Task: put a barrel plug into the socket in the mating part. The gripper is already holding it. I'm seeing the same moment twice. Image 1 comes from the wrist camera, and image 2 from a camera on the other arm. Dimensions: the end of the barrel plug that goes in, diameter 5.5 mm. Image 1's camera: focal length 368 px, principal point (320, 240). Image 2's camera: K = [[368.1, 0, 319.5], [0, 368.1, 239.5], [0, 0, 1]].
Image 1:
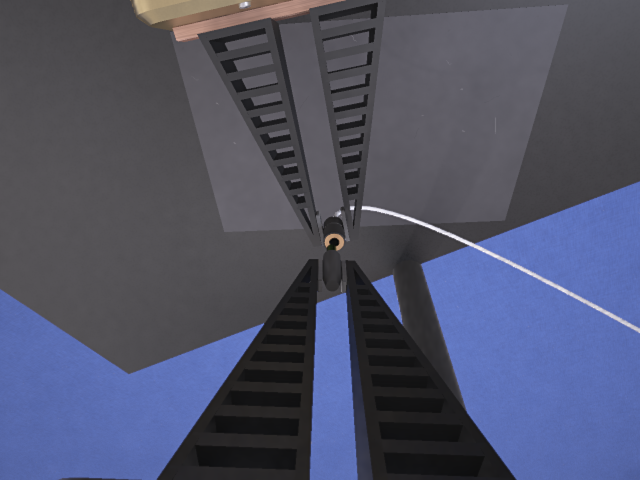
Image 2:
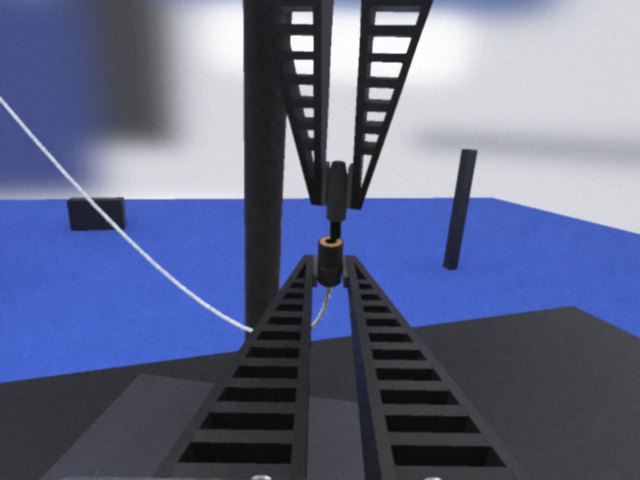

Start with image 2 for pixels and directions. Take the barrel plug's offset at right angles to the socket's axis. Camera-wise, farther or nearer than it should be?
Farther

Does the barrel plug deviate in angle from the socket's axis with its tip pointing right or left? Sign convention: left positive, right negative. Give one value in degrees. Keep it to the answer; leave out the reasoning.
0.0

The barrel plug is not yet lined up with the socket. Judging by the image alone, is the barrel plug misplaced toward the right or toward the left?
Toward the right

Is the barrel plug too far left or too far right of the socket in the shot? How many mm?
Right, 2.0 mm
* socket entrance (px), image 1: (334, 242)
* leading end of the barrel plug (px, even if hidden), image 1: (331, 247)
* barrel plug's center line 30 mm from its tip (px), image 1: (332, 276)
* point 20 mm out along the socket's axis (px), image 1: (335, 260)
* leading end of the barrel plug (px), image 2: (335, 238)
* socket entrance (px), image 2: (330, 241)
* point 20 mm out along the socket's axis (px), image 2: (332, 203)
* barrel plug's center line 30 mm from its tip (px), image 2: (337, 180)
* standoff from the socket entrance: 0.2 mm
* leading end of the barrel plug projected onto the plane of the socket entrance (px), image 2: (335, 238)
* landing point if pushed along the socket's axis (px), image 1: (331, 247)
